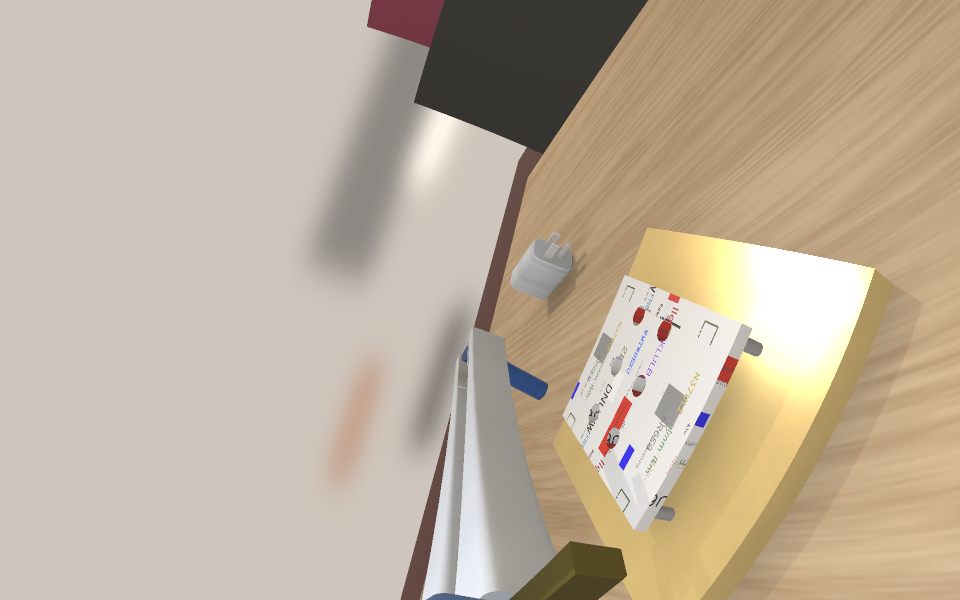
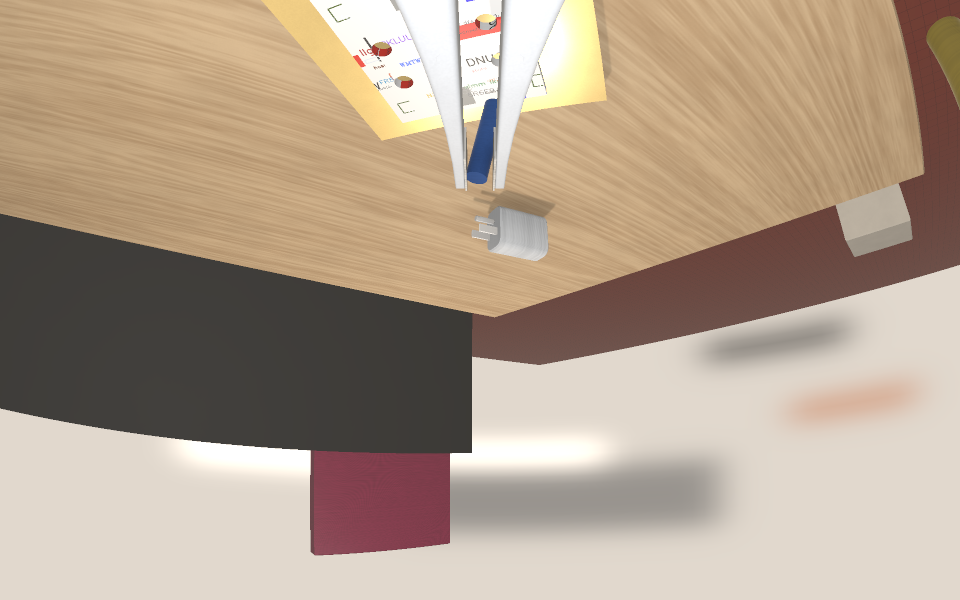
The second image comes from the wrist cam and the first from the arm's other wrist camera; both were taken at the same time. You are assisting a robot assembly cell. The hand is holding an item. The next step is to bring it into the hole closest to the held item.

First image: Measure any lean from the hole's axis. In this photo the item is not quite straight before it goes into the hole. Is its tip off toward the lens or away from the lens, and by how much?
Away from the lens, 8°
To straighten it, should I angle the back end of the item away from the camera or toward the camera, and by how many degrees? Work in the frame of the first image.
Away from the camera, 8 degrees
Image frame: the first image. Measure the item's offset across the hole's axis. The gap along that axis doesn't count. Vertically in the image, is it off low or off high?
High
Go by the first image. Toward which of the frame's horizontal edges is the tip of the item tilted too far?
Toward the bottom edge
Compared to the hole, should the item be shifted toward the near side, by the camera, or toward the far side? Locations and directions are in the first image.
Toward the far side, 2.3 mm.
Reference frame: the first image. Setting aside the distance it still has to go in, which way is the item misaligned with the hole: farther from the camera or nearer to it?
Nearer
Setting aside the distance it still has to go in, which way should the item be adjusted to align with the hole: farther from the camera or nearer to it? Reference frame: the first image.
Farther
